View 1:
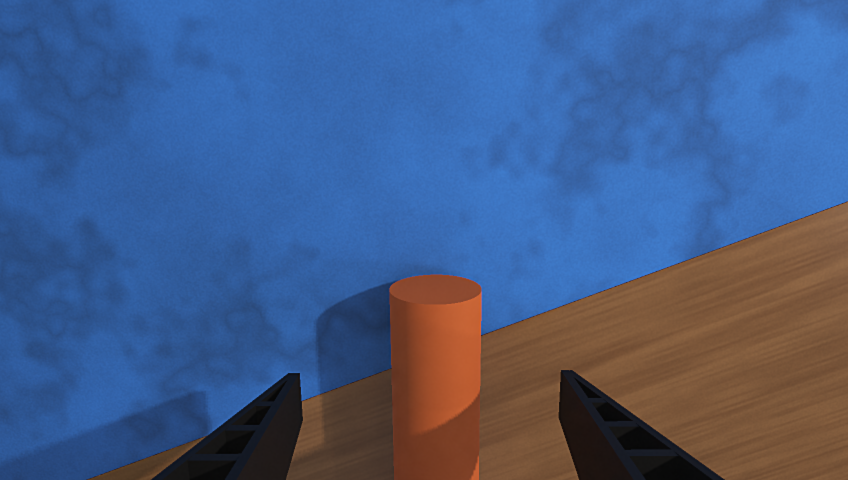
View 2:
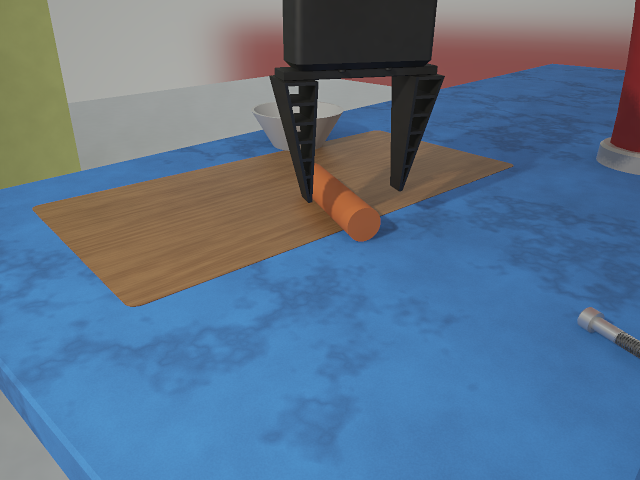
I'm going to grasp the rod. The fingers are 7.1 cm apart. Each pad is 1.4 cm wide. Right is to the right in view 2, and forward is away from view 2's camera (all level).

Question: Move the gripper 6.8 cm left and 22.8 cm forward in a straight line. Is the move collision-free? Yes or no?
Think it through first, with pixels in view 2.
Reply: Path of the gripper's tip: [352, 193] to [283, 123]
Height above the table: 2.8 cm to 2.8 cm
After 18.5 cm, a finger hits the bowl at [322, 117].
Answer: No
